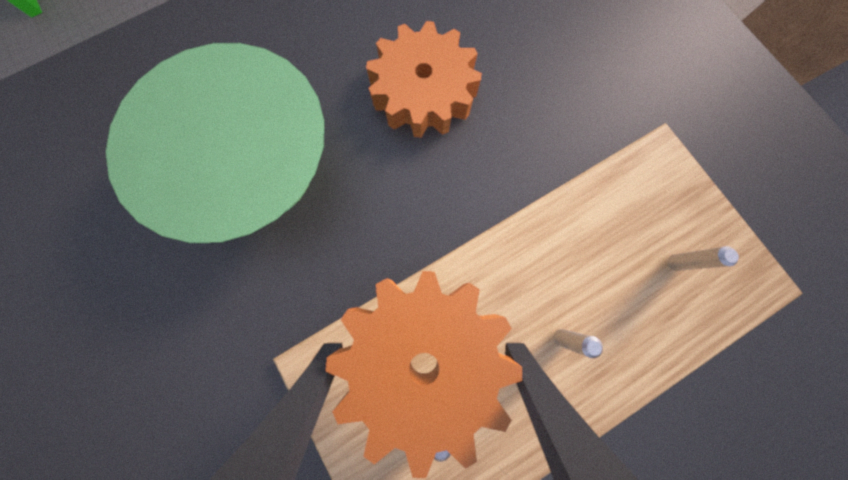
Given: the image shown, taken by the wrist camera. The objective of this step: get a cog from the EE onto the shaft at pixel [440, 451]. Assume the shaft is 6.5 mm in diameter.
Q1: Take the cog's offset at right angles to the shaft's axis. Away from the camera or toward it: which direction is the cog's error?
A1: Toward the camera.

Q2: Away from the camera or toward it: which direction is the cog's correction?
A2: Away from the camera.

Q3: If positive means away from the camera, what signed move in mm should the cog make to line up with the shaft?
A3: +26.6 mm

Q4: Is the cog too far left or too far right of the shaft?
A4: left

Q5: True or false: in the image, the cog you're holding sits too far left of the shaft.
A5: True

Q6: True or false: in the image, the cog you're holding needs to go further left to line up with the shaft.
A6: False
